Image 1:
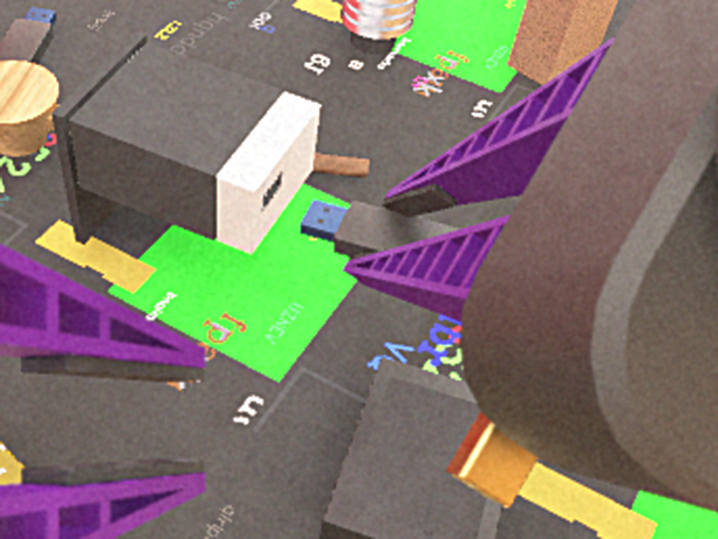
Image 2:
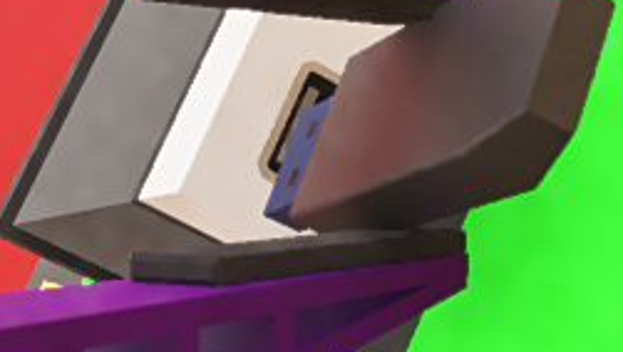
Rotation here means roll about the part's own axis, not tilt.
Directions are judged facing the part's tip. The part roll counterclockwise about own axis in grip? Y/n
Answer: yes
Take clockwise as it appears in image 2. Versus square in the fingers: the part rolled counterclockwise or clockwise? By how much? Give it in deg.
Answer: 26 degrees clockwise
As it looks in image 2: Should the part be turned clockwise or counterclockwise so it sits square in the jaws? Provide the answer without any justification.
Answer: counterclockwise
